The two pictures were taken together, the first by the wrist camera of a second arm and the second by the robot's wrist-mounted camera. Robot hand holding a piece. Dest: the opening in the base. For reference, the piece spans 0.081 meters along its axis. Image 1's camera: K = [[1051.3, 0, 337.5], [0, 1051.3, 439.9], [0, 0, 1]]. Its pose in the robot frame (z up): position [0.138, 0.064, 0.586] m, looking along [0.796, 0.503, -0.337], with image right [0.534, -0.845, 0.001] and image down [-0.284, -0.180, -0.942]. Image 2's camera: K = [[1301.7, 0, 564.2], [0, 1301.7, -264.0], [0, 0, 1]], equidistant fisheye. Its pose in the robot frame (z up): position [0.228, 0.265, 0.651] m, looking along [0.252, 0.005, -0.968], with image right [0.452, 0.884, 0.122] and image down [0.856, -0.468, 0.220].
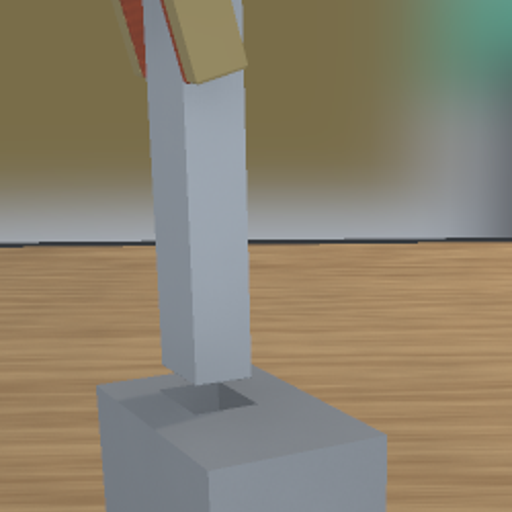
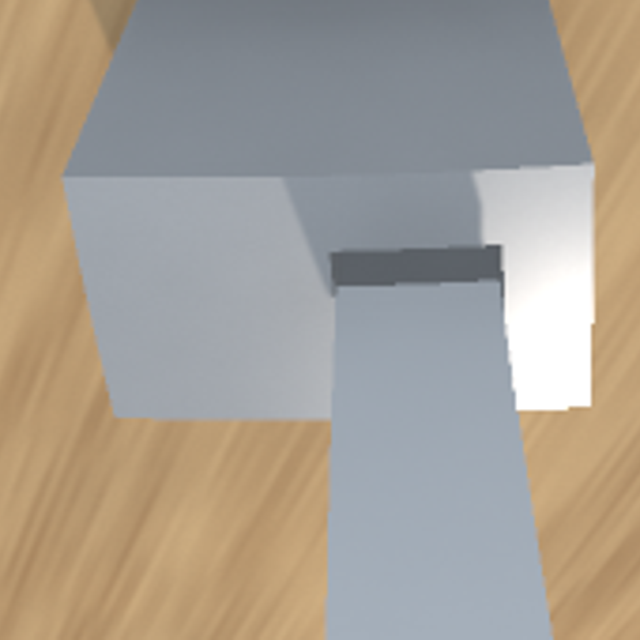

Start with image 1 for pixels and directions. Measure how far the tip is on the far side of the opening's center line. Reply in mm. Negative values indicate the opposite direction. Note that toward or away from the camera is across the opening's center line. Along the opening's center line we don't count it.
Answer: 0.0
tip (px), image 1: [205, 371]
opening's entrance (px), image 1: [207, 396]
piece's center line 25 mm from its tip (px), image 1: [201, 264]
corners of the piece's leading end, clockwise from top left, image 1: [162, 365], [214, 358], [251, 378], [196, 386]
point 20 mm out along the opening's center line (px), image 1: [203, 313]
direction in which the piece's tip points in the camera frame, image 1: [0.00, 0.94, 0.33]
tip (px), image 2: [420, 325]
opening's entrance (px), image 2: [419, 296]
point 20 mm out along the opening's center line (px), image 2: [424, 396]
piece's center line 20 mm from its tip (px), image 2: [426, 431]
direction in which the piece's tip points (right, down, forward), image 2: [-0.12, -0.22, 0.97]
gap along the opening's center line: 6.1 mm
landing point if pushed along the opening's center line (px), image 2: [419, 296]
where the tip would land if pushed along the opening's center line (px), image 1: [207, 396]
